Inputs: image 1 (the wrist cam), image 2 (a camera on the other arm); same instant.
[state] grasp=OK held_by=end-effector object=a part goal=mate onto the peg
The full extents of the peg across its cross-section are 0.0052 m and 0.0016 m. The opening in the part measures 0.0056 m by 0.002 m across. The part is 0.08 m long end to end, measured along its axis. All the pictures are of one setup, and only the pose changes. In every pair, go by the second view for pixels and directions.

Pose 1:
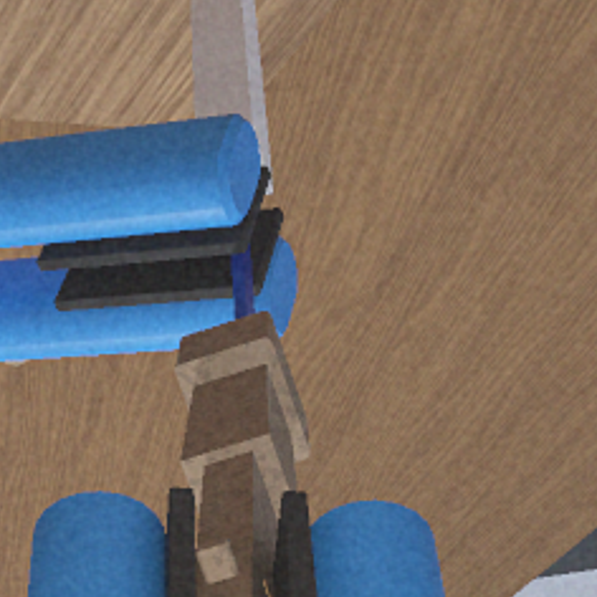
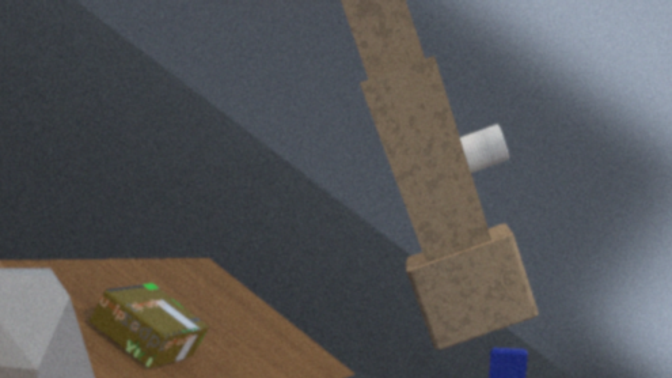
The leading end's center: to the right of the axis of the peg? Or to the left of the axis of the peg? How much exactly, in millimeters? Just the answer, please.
Left, 4 mm

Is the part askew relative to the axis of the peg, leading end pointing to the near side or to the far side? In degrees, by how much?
Near side, 2 degrees

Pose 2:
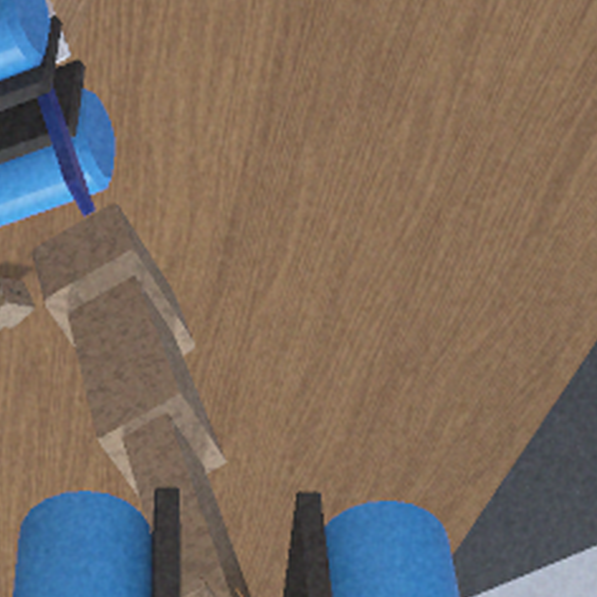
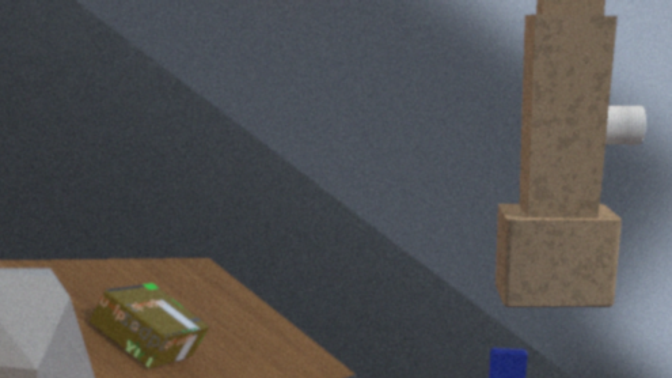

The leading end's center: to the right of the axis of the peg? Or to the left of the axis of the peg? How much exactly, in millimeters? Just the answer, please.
Right, 5 mm

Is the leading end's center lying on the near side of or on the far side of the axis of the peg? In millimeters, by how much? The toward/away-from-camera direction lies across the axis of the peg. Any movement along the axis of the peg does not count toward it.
0 mm

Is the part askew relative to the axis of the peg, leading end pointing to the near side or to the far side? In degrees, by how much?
0 degrees
